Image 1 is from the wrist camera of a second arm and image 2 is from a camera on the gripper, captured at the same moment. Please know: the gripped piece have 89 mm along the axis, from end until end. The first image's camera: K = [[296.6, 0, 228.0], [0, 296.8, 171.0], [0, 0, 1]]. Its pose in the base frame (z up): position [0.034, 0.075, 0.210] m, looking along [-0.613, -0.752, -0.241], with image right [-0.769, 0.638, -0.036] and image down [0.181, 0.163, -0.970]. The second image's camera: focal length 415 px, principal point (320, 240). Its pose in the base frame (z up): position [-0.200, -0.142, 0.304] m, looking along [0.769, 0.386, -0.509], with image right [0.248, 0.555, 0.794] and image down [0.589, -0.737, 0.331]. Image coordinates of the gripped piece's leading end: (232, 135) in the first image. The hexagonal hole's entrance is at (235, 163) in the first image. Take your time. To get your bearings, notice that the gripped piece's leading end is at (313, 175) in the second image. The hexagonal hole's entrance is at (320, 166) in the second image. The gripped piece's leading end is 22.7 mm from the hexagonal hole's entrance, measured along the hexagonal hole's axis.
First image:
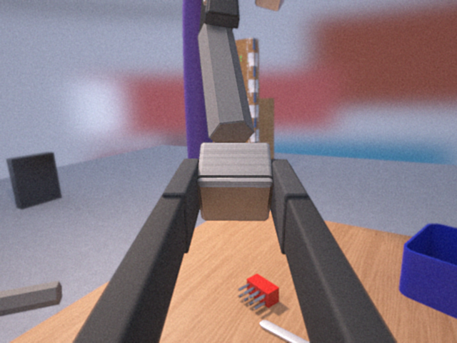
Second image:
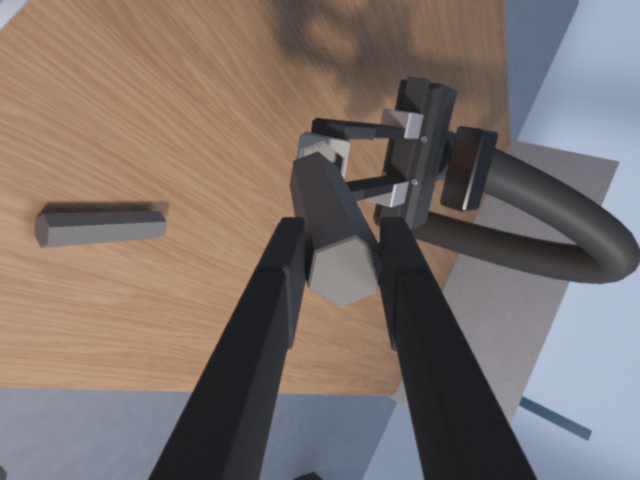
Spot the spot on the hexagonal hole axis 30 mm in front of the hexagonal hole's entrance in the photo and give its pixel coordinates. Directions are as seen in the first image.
(235, 123)
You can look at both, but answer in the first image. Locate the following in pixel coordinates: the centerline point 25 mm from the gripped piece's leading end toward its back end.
(226, 101)
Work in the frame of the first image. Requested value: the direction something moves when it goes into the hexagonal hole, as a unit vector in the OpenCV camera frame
[-0.02, 0.73, -0.68]
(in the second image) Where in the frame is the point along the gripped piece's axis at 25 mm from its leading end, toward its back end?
(319, 194)
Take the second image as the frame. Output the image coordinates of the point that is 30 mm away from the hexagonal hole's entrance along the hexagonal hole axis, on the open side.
(317, 175)
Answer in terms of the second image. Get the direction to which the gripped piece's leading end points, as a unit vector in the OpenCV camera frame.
[-0.12, -0.45, 0.88]
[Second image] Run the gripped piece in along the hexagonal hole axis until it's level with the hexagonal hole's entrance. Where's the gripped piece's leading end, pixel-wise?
(315, 168)
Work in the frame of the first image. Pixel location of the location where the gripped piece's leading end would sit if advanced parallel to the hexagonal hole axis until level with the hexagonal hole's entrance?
(231, 166)
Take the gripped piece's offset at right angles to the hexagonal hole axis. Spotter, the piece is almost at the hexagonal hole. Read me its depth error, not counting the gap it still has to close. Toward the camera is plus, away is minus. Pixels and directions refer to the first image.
-2 mm
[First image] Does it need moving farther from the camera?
No.
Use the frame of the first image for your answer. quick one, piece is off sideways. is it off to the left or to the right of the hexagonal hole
to the left
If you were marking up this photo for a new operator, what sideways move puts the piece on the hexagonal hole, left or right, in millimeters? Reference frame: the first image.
Right, 2 mm
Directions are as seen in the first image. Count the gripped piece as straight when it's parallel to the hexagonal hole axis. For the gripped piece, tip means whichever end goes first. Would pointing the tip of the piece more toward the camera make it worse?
No
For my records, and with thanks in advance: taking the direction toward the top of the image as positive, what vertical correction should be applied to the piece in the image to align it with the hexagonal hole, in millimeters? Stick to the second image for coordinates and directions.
+1 mm
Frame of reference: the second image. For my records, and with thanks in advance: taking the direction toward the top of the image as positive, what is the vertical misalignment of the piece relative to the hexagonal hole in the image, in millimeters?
-1 mm
